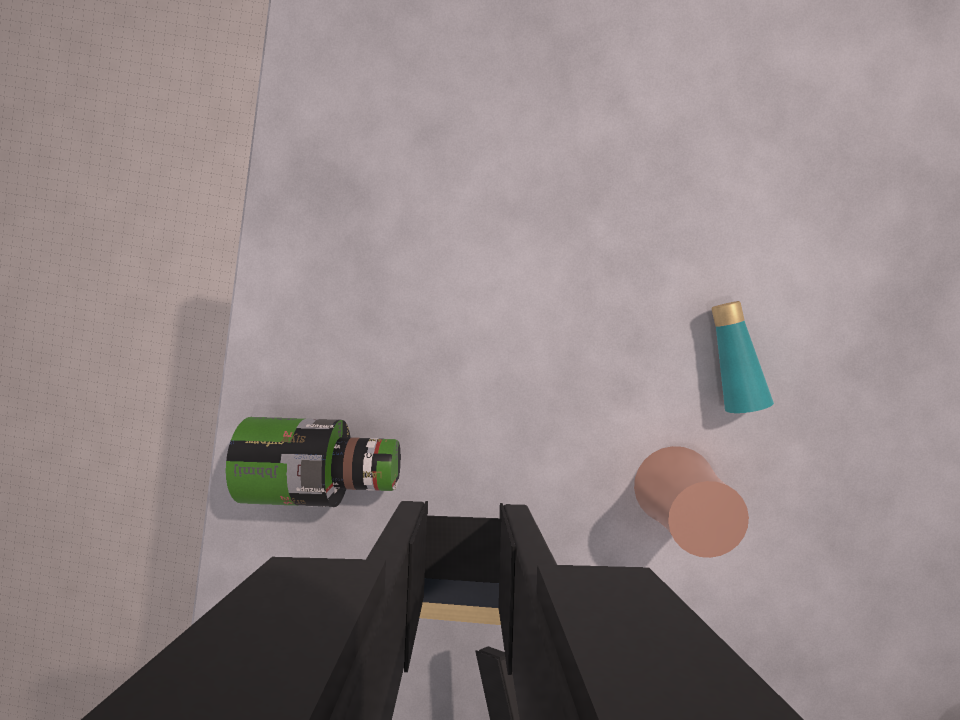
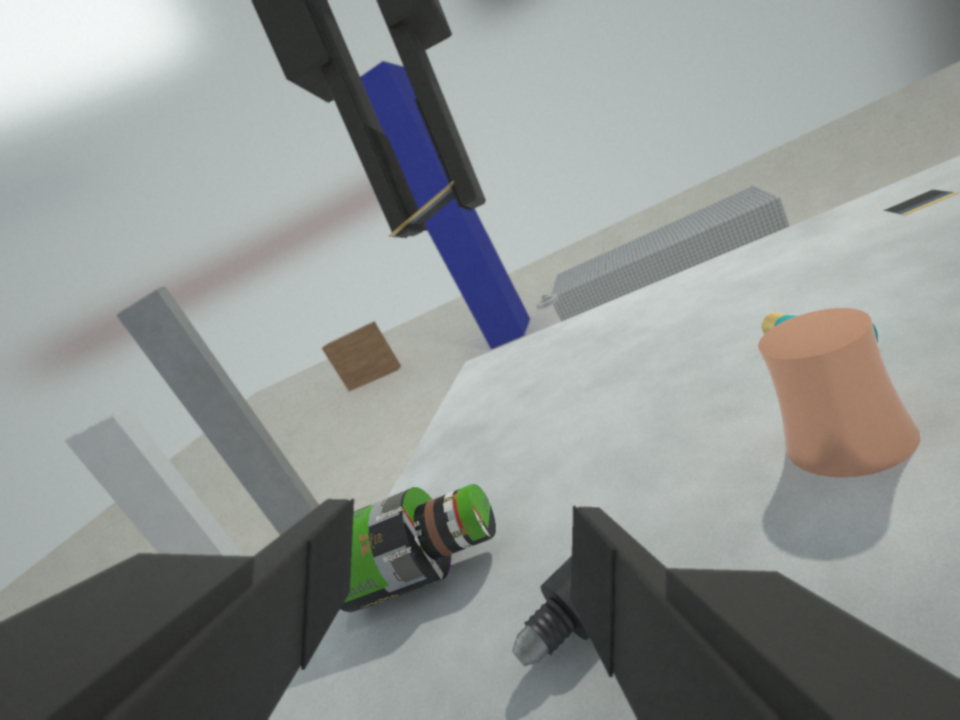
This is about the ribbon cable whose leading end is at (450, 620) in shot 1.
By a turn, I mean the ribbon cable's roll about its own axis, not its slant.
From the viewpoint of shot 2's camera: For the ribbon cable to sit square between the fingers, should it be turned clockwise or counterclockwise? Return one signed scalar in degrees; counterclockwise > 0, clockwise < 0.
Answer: -15
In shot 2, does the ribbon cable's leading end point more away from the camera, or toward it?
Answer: toward
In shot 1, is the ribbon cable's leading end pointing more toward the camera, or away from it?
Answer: away
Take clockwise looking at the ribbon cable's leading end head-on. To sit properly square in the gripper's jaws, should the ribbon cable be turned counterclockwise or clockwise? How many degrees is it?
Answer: clockwise, 15°
